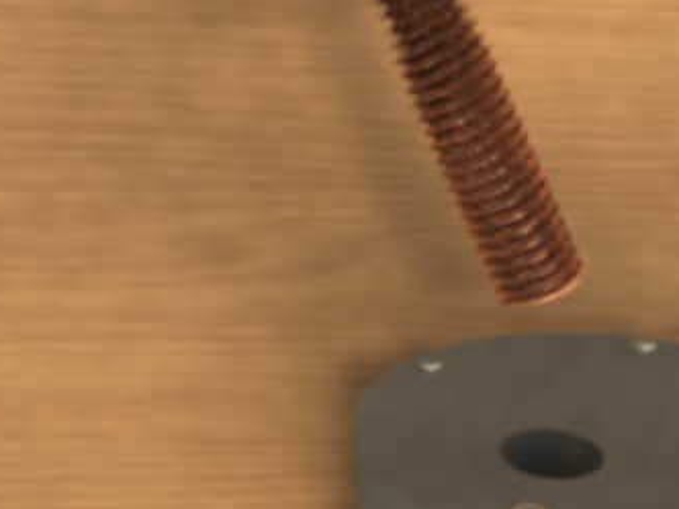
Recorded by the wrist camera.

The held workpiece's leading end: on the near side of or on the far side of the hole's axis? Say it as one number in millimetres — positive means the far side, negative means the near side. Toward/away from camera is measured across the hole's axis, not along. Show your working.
Tip at [541, 285], hole at [550, 452]
Gap along the axis ≈ 29.9 mm
Pushed straight in, it lands at [545, 452]
Its miss has a component of 0.4 px to the far side
Scale that way ≈ 2.79 px/mm
Offset = 0.4 / 2.79 = 0.1 mm
Answer: 0.1

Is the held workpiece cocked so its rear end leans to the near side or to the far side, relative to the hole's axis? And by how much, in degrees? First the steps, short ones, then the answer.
If it were straight, the held workpiece would be seen about 74° from end-on
It's seen about 68° from end-on
Its rear end leans 74 - 68 = 6° to the near side, so its tip points to the far side
Answer: Near side, 6°

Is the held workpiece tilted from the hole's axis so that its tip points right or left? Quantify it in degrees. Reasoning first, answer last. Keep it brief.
Tip at [541, 285]
30 mm back along its center line: [472, 126]
If it were straight, that would be at [536, 110]
The difference has a component of 63.4 px left
At about 6.24 px/mm, that's 63.4 / 6.24 = 10.2 mm
Its rear end leans asin(10.2 / 30) = 20° that way, so its tip points right
Answer: Right, 20°

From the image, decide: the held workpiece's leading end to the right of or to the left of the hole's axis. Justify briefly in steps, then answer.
Tip at [541, 285], hole at [550, 452]
Gap along the axis ≈ 29.9 mm
Pushed straight in, it lands at [545, 452]
Its miss has a component of 4.9 px left
Scale that way ≈ 6.03 px/mm
Offset = 4.9 / 6.03 = 0.8 mm
Answer: Left
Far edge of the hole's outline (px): [549, 429]
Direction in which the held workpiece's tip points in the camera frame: [0.42, 0.90, 0.13]
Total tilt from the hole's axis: 21°
